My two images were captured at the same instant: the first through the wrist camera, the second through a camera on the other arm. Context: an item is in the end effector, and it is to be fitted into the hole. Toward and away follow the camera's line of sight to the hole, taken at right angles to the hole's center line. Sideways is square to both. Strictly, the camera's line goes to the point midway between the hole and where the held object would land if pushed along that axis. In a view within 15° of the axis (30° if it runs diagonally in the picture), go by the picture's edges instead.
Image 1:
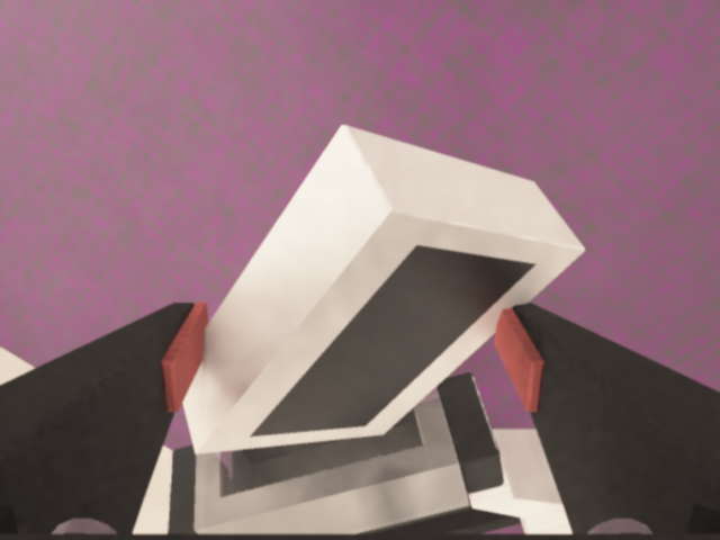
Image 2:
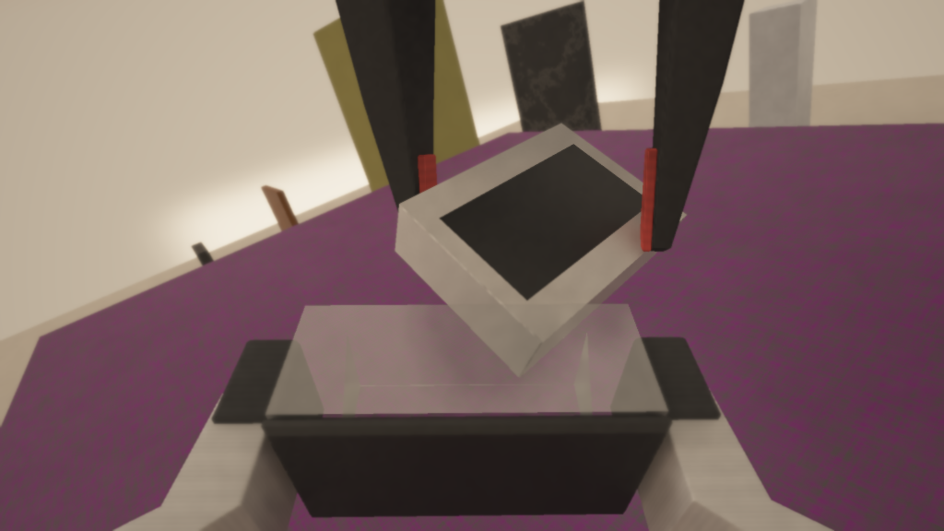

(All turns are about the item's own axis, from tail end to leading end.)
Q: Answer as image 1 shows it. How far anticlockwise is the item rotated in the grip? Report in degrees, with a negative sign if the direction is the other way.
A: +25
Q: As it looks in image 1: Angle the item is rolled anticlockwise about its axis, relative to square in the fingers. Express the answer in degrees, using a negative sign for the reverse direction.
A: +25
